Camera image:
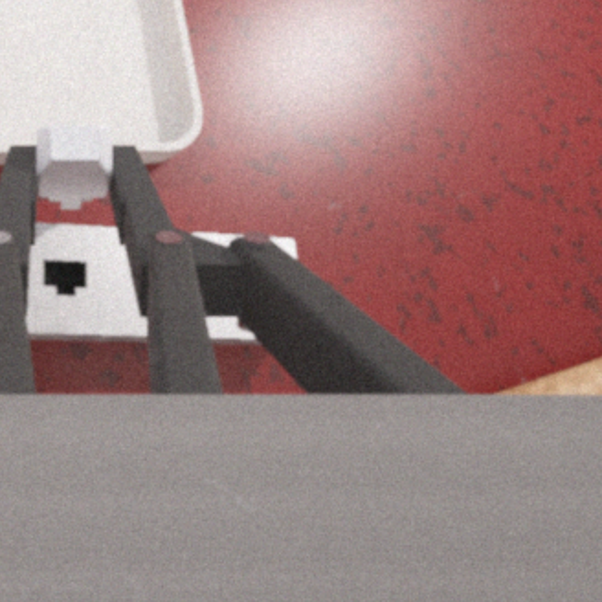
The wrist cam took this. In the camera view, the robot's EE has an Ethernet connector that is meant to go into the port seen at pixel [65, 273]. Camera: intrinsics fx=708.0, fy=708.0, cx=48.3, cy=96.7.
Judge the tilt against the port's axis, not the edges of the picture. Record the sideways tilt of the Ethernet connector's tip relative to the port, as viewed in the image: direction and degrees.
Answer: Right, 15°
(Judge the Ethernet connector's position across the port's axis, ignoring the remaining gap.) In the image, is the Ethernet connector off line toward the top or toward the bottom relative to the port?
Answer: Toward the top
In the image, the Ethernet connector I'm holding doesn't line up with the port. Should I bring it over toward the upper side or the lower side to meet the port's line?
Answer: lower
